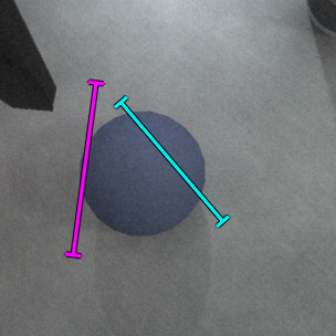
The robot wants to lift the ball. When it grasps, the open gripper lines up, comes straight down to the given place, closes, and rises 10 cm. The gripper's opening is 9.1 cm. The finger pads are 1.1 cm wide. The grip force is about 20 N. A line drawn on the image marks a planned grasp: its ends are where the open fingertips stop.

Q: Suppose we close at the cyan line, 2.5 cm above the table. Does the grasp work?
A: Yes
